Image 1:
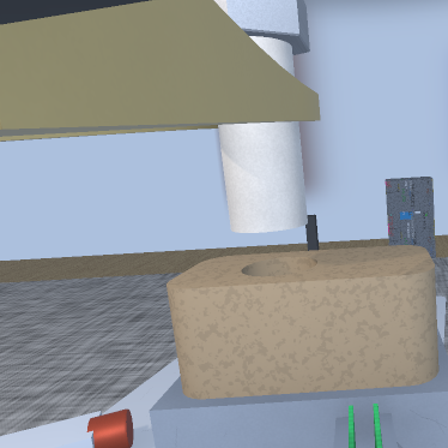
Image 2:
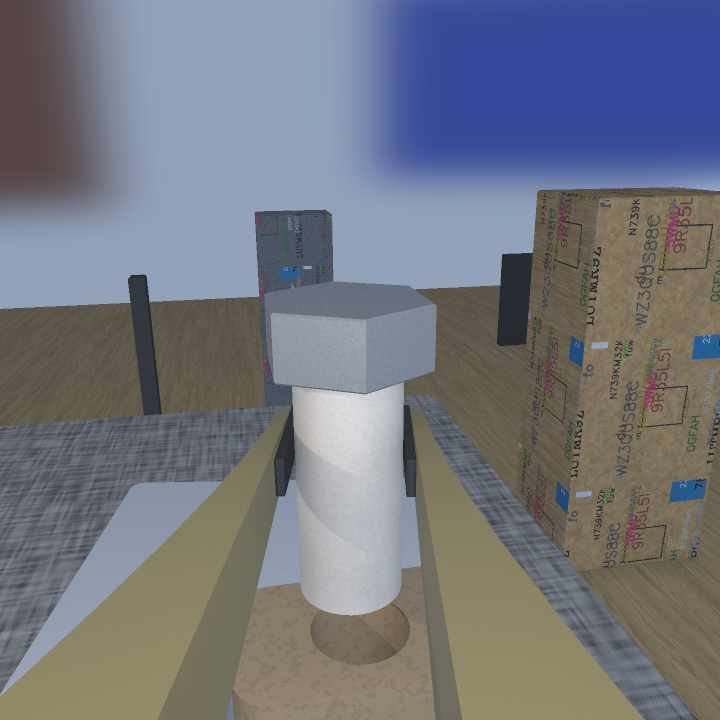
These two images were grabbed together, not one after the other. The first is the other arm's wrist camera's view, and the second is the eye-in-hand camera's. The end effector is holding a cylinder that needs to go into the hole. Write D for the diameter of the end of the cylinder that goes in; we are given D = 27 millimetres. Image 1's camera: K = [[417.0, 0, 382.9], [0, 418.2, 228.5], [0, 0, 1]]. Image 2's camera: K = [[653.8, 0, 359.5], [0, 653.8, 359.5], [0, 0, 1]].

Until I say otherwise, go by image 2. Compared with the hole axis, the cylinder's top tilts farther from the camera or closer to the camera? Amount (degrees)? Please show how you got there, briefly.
Tip at [350, 581]
50 mm back along its center line: [348, 407]
If it were straight, that would be at [348, 407]
The difference has a component of 0.0 px closer to the camera
At about 1.54 px/mm, that's 0.0 / 1.54 = 0.0 mm
Its top leans asin(0.0 / 50) = 0° that way
So: 0°
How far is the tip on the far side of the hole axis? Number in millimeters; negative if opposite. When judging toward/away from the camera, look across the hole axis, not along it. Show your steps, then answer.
Image 2: tip at [350, 581], hole at [360, 627]
Image 1: tip at [270, 225], hole at [280, 265]
Let g be the gap along the axis, d the offset away from image 2's camera, and s the offset to the right in image 2
s ≈ -2.4 mm
In image 2 it looks 11.5 mm out along the axis: 0.76 g + 0.65 d + 0.01 s = 11.5
In image 1 it looks 14.8 mm out along the axis: 0.97 g + 0.21 d - 0.1 s = 14.8
Solving: g = 15.0 mm, d = 0.2 mm
So: 0.2
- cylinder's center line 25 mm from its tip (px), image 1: [262, 156]
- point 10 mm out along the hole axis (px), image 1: [277, 239]
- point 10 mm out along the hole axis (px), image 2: [359, 596]
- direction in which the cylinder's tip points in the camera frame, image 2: [0.01, 0.95, 0.31]
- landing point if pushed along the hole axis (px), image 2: [351, 626]
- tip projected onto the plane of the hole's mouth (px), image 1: [274, 265]
